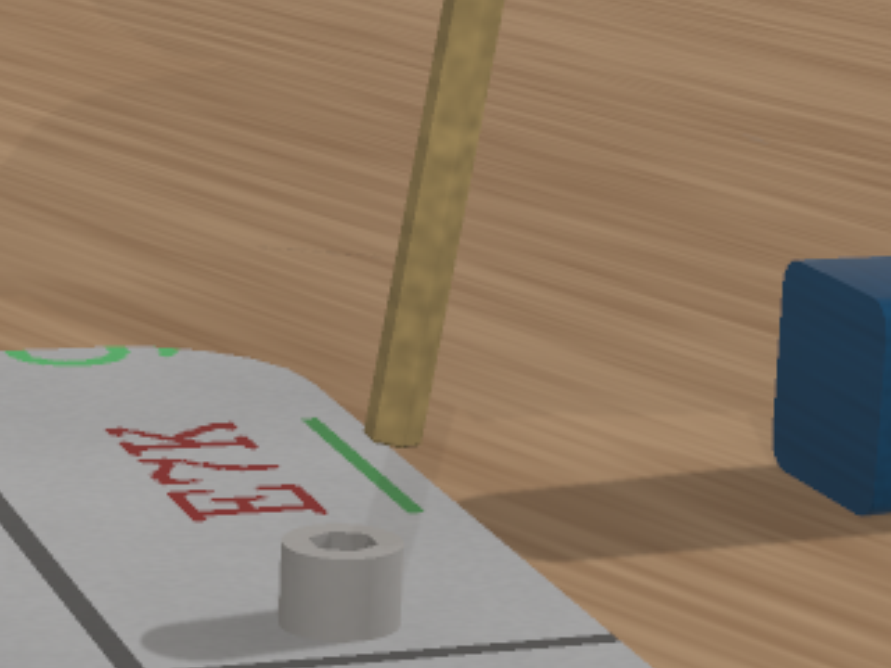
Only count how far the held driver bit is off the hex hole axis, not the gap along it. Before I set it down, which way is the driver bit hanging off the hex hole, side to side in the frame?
Right
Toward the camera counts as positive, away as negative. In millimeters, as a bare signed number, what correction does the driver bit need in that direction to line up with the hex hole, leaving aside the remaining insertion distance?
-6.7
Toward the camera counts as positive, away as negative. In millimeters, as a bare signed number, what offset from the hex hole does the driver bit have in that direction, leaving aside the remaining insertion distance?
6.7
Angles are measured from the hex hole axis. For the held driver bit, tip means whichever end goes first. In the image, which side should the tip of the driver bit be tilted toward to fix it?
Right
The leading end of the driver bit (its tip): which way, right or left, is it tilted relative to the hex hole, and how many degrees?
Left, 8°
